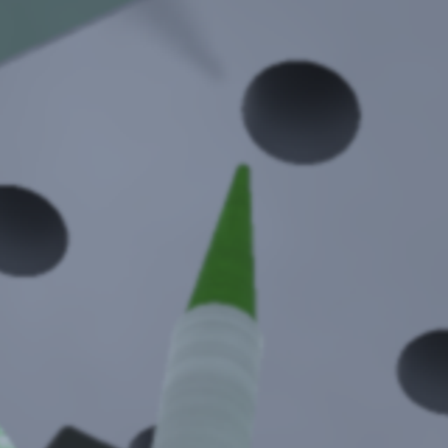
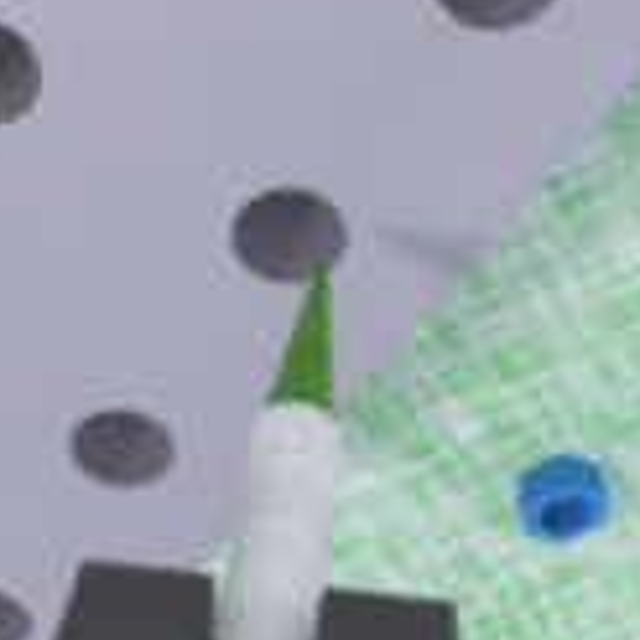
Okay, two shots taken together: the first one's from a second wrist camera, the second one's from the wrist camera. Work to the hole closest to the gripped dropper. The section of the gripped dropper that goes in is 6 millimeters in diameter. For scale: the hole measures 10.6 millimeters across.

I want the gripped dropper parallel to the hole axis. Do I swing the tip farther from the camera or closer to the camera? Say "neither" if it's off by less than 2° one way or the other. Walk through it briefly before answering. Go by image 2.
If it were straight, the gripped dropper would be seen about 37° from end-on
It's seen about 36° from end-on
Its tail end leans 37 - 36 = 1° closer to the camera, so its tip points farther from the camera
Answer: neither
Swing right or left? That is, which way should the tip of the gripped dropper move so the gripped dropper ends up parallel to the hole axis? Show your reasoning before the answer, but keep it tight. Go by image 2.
Tip at [321, 269]
30 mm back along its center line: [286, 501]
If it were straight, that would be at [320, 508]
The difference has a component of 34.1 px left
At about 13.36 px/mm, that's 34.1 / 13.36 = 2.6 mm
Its tail end leans asin(2.6 / 30) = 5° that way, so its tip points right
Answer: left
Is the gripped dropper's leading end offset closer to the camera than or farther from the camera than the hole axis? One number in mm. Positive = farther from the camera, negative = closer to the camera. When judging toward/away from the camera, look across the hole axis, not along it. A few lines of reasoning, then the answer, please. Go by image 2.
Image 2: tip at [321, 269], hole at [289, 237]
Image 1: tip at [243, 169], hole at [300, 113]
Let g be the gap along the axis, d the offset away from image 2's camera, and s the offset to the right in image 2
s ≈ 2.9 mm
In image 2 it looks 2.7 mm out along the axis: 0.58 g + 0.81 d - 0.01 s = 2.7
In image 1 it looks 5.7 mm out along the axis: 0.52 g - 0.82 d - 0.25 s = 5.7
Solving: g = 8.3 mm, d = -2.6 mm
Answer: -2.6
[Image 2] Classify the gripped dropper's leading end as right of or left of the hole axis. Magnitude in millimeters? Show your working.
Tip at [321, 269], hole at [289, 237]
Gap along the axis ≈ 8.3 mm
Pushed straight in, it lands at [322, 213]
Its miss has a component of 32.4 px right
Scale that way ≈ 11.14 px/mm
Offset = 32.4 / 11.14 = 2.9 mm
Answer: right, 2.9 mm
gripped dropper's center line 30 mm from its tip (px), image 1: [208, 404]
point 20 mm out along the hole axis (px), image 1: [268, 240]
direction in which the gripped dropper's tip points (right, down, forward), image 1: [0.12, -0.69, 0.72]
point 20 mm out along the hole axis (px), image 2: [285, 378]
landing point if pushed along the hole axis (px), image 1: [257, 119]
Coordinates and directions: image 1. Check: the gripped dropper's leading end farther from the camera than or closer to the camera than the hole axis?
farther
